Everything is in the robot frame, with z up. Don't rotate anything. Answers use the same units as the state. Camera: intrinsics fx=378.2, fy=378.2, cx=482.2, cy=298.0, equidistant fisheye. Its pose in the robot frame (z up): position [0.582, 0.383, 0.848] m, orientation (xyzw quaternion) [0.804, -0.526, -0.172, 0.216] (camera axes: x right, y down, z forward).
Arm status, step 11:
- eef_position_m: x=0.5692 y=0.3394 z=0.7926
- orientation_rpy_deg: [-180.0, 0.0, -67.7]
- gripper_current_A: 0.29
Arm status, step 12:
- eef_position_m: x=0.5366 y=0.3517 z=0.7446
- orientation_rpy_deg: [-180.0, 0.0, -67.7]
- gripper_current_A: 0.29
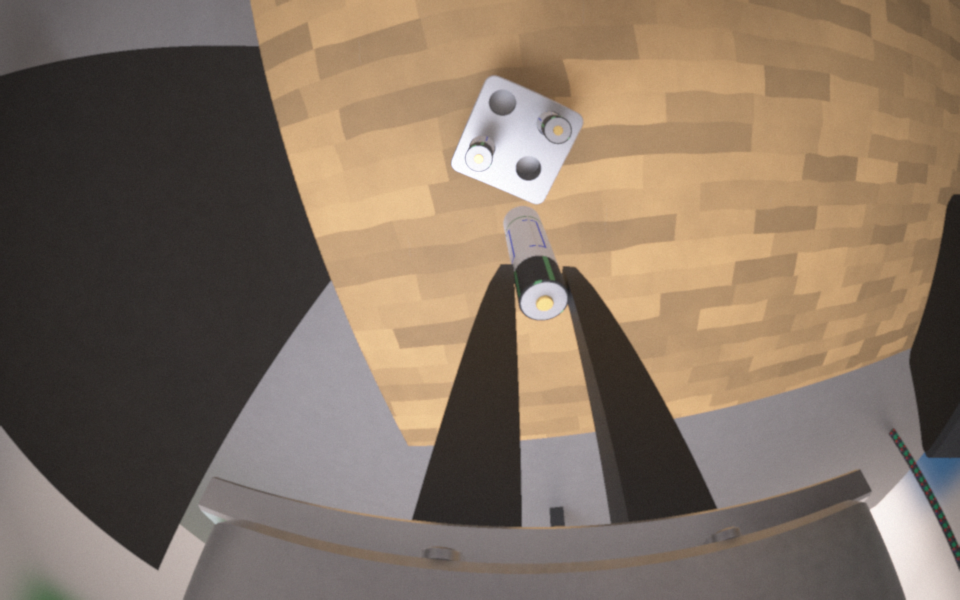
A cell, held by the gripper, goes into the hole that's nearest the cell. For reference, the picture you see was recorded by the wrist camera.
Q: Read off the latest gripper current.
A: 0.29 A

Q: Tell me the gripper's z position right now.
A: 0.7446 m

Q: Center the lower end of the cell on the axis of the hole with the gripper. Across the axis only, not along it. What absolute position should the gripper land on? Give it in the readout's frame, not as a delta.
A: x=0.5426 y=0.3459 z=0.7446
